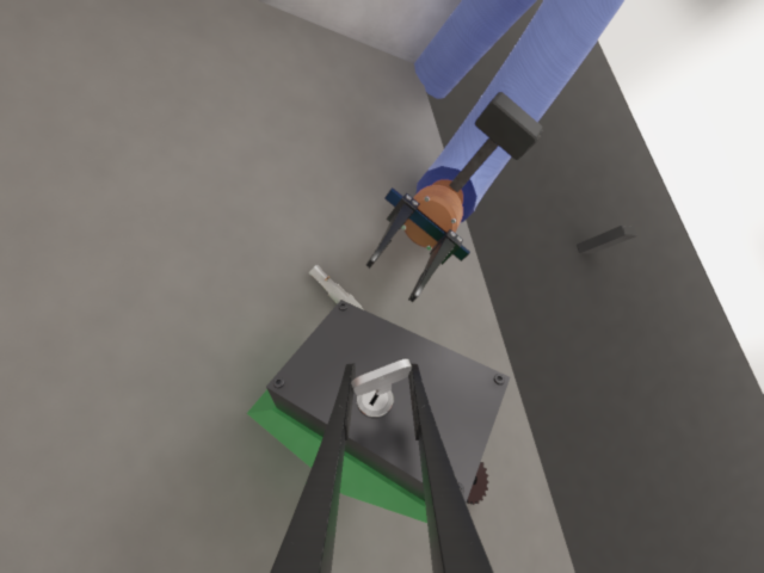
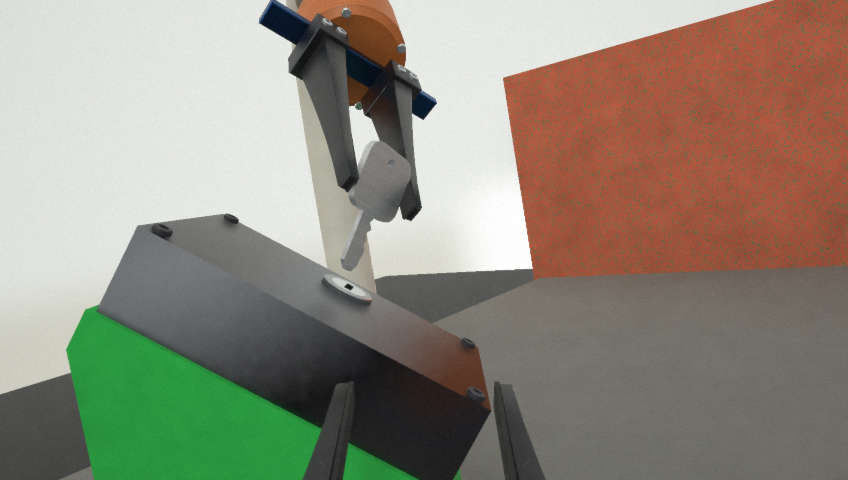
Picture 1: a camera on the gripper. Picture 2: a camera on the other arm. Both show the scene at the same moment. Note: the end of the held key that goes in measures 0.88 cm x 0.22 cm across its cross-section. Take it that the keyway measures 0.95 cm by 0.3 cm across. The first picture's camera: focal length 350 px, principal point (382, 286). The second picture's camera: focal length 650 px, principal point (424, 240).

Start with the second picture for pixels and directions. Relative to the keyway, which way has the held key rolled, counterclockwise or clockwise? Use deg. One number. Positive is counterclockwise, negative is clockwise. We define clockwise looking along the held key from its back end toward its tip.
-39.4
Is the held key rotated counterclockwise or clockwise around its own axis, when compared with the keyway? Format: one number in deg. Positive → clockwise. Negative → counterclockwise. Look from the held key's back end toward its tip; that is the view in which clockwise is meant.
39.4
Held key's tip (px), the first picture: (383, 391)
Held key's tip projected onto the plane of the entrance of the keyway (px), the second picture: (339, 283)
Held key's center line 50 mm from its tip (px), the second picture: (392, 153)
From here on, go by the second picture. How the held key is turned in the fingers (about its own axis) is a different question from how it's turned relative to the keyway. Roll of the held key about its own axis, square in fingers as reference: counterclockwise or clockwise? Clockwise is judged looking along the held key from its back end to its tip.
Counterclockwise
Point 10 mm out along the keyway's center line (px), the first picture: (374, 390)
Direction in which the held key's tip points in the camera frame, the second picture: [-0.35, 0.92, -0.18]
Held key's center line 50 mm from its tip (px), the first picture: (381, 372)
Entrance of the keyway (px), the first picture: (374, 398)
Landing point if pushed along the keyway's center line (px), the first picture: (383, 396)
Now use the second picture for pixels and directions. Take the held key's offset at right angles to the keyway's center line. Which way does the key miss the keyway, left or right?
left
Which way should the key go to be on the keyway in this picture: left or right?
right
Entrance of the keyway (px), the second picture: (348, 287)
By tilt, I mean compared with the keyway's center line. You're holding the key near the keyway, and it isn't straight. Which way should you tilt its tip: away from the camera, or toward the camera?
away
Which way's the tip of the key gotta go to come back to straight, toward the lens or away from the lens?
Away
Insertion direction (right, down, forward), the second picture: [-0.47, 0.88, 0.09]
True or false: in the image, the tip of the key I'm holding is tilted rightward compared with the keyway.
True
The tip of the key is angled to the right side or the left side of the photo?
It is angled to the right side.
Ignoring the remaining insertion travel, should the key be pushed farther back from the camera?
Yes.
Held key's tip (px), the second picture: (346, 269)
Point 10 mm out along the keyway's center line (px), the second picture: (360, 264)
